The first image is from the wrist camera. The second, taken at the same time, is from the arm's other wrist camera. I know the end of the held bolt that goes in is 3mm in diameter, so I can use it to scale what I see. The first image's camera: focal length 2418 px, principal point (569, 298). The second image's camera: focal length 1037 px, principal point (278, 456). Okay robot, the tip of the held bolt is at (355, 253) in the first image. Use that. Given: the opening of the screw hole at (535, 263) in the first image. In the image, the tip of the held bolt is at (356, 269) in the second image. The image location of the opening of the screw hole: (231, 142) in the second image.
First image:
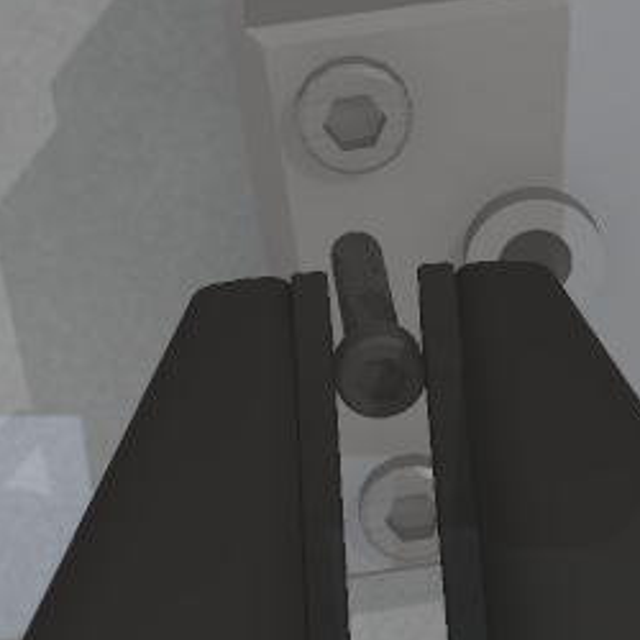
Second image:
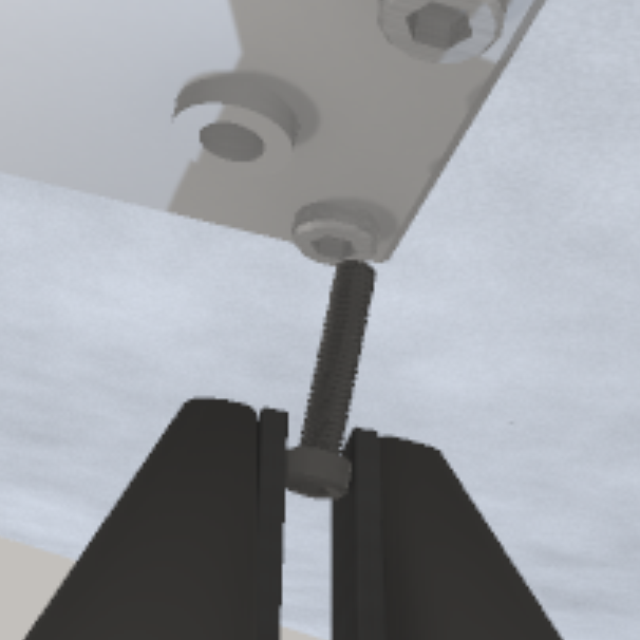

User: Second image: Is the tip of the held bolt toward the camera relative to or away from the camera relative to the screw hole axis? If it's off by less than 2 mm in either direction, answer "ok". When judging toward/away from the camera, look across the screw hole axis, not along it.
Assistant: away
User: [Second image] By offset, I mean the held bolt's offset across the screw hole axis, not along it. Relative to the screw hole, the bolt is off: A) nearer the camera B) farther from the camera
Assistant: B
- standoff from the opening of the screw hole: 4.7 mm
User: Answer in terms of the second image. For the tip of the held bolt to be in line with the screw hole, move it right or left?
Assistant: left
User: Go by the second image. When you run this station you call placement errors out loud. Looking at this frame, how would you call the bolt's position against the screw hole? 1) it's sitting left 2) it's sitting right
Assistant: 2
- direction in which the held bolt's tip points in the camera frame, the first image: [-0.16, -0.41, 0.90]
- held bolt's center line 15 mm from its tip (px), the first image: (378, 367)
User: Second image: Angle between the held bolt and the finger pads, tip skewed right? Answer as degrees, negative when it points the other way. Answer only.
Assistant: 3
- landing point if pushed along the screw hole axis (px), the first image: (351, 222)
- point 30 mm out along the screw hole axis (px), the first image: (607, 508)
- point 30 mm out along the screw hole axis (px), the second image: (136, 581)
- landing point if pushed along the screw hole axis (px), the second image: (366, 210)
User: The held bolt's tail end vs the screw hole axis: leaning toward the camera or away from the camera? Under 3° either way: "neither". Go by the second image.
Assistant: neither
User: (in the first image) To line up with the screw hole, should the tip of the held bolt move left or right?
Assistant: right
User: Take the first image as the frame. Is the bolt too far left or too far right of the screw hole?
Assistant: left
